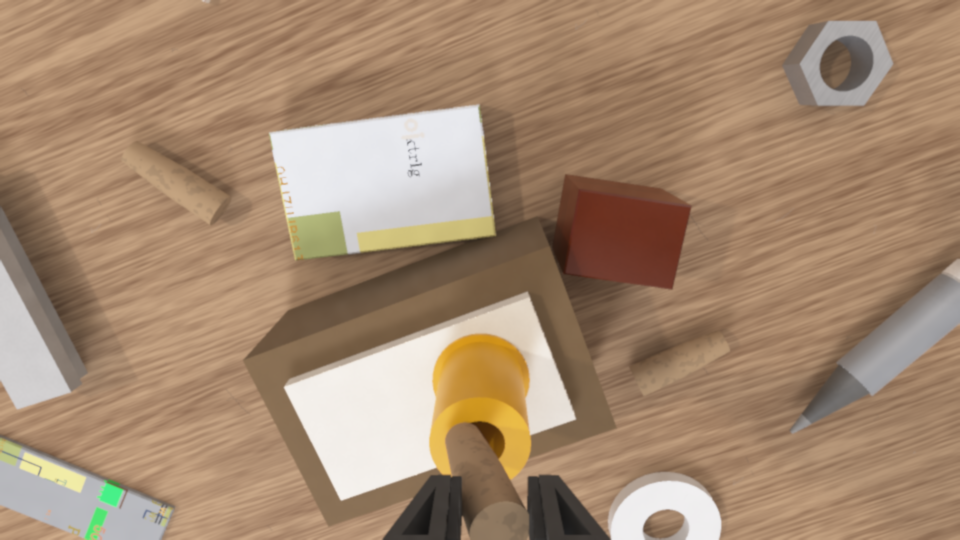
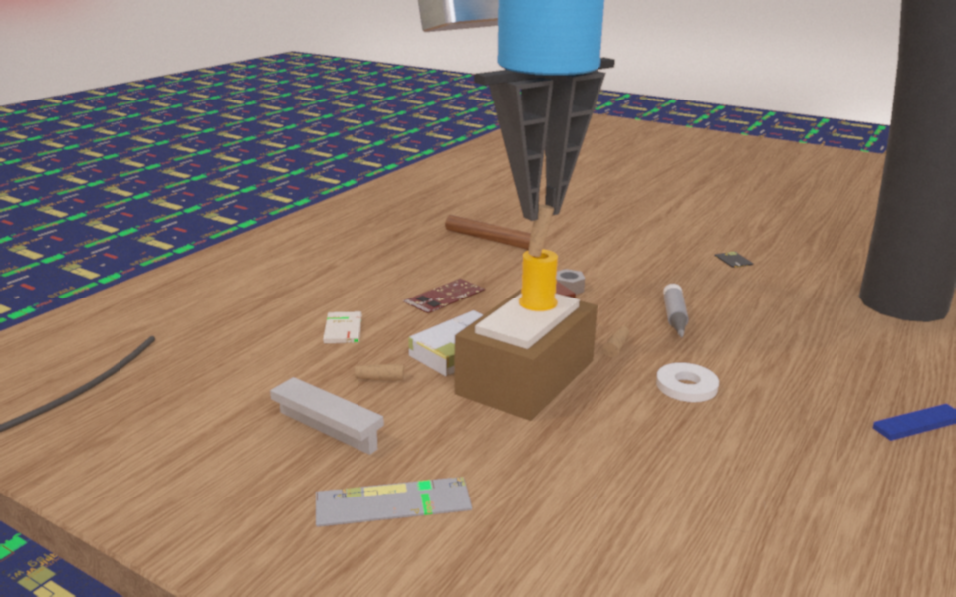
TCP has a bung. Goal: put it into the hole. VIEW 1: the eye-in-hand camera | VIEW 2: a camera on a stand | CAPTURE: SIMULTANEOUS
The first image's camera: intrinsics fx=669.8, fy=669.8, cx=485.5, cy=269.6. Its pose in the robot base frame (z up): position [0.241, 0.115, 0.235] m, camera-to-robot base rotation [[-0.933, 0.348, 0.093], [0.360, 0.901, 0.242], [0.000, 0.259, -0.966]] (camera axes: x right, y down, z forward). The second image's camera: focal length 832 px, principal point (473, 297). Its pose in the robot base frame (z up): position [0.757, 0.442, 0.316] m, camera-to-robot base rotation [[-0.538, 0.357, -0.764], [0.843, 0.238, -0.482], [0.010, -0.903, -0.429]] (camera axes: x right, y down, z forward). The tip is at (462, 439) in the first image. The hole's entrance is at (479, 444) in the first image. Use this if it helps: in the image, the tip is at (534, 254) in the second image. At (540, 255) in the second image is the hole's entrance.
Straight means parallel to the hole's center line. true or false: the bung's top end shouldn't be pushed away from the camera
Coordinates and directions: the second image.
true
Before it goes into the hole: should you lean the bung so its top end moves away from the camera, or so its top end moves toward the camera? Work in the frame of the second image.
toward
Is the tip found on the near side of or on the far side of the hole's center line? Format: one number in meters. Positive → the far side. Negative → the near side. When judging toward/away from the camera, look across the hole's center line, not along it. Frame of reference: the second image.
-0.0012
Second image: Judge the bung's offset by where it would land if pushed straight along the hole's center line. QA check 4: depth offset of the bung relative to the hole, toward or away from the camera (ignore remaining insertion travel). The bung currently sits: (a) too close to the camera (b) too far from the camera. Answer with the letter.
a
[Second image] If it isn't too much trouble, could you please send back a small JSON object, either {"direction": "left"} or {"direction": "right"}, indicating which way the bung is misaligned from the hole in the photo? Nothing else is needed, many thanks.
{"direction": "left"}
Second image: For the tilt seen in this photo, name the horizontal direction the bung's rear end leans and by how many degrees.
Right, 10°
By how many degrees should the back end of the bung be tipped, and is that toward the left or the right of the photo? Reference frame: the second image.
10°, toward the left.
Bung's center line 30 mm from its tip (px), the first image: (494, 514)
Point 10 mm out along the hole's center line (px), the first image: (479, 466)
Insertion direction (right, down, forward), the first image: [0.00, -0.26, 0.97]
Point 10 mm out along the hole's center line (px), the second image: (540, 242)
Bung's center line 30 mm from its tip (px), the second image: (543, 213)
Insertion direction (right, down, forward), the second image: [-0.01, 0.90, 0.43]
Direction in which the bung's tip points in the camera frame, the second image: [-0.20, 0.94, 0.29]
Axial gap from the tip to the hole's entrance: 0.0012 m
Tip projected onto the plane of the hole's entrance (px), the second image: (533, 255)
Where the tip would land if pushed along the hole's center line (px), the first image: (462, 436)
